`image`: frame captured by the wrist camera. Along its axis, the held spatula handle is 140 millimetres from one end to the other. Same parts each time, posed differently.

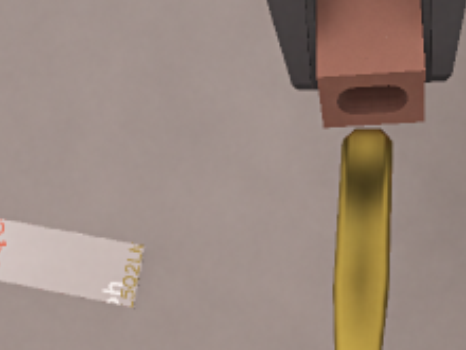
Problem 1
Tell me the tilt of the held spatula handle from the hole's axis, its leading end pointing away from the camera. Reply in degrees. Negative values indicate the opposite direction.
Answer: 2
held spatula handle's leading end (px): (367, 132)
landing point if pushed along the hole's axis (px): (366, 101)
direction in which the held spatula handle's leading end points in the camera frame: [0.05, -0.88, 0.46]
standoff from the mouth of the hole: 10.5 mm

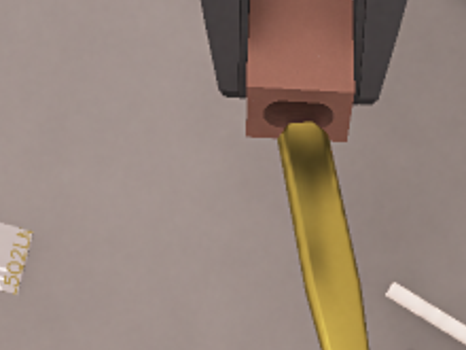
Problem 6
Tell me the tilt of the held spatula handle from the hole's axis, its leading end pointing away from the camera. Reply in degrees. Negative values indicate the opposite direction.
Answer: 0
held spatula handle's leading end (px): (300, 126)
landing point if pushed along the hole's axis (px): (300, 102)
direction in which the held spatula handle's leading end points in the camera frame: [-0.17, -0.89, 0.42]
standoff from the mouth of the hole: 8.4 mm

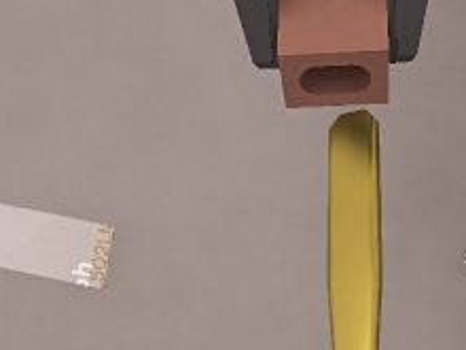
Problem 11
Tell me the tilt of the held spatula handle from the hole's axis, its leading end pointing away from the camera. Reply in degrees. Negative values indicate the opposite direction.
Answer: -2
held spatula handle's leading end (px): (353, 115)
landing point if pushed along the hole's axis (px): (352, 81)
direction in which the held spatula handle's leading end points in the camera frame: [0.00, -0.92, 0.39]
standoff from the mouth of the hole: 11.3 mm

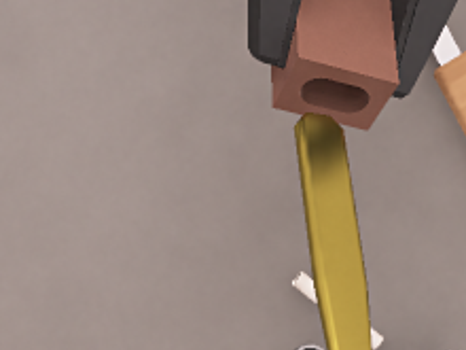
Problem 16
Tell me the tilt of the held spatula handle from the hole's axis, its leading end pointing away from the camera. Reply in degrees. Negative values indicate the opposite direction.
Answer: -2
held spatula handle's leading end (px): (317, 117)
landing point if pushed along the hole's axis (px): (315, 90)
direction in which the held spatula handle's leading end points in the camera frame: [-0.12, -0.91, 0.39]
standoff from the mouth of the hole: 9.0 mm

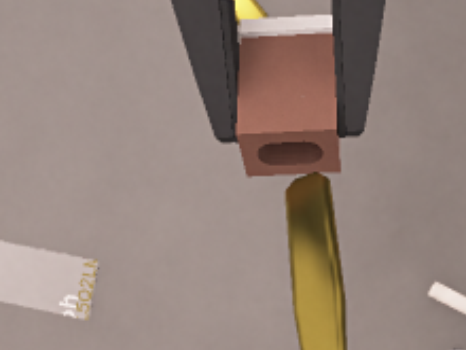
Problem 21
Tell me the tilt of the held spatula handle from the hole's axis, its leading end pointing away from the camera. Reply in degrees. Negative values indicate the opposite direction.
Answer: 16
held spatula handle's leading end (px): (306, 179)
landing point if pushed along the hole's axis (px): (306, 147)
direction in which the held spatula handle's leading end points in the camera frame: [-0.09, -0.76, 0.64]
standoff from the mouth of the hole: 11.0 mm

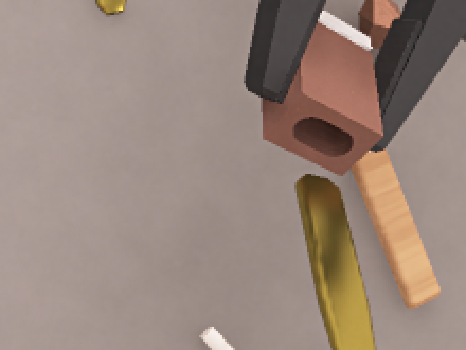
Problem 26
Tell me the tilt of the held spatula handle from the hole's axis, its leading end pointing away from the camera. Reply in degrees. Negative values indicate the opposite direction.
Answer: 8
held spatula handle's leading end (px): (316, 180)
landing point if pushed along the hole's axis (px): (313, 146)
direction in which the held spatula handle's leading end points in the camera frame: [-0.15, -0.75, 0.64]
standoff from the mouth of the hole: 13.0 mm

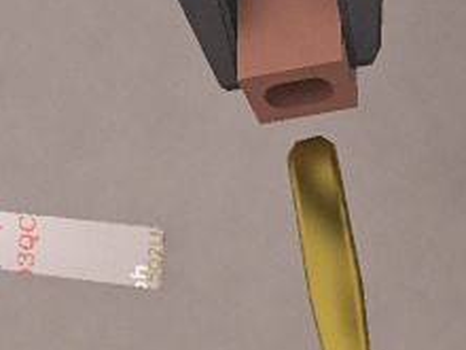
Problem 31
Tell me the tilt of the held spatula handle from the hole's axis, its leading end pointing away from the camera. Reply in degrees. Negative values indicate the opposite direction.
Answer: 9
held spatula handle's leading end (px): (309, 142)
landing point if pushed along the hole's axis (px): (308, 105)
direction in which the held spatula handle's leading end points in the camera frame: [-0.15, -0.86, 0.49]
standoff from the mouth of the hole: 12.0 mm
